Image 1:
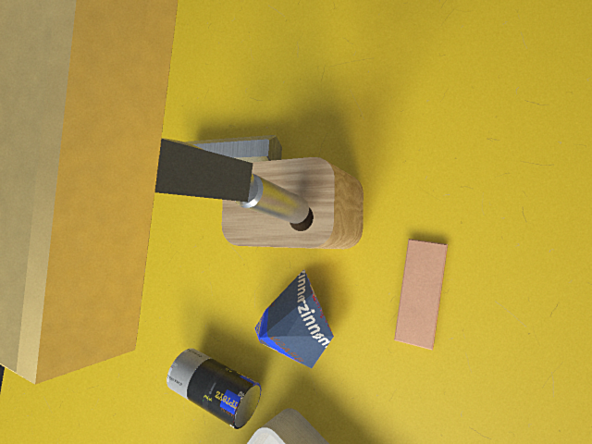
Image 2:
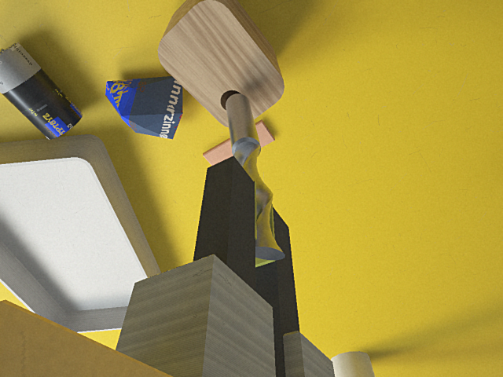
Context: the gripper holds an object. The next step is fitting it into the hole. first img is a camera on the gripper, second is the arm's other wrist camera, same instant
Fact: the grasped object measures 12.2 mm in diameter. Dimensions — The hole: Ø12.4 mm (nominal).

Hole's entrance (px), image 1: [300, 217]
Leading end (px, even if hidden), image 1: [297, 210]
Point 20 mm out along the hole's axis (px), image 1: [280, 213]
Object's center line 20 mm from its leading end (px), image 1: [276, 201]
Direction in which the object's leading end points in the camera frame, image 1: [0.41, 0.13, 0.90]
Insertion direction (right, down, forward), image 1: [0.44, 0.08, 0.90]
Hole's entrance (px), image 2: [232, 101]
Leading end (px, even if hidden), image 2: [237, 104]
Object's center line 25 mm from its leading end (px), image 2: [242, 129]
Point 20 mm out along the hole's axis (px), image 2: [232, 120]
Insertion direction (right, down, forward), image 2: [-0.06, -0.66, 0.75]
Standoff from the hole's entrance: 6 mm
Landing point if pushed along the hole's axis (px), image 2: [237, 99]
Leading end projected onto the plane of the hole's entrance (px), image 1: [302, 211]

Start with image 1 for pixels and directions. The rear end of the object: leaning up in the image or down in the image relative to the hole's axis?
Up

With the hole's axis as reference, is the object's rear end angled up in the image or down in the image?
Up

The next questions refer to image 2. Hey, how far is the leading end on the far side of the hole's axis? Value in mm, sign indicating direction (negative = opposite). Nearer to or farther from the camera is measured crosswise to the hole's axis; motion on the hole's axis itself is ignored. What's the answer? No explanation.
-1

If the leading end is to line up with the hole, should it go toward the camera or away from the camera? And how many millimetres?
Away, 1 mm
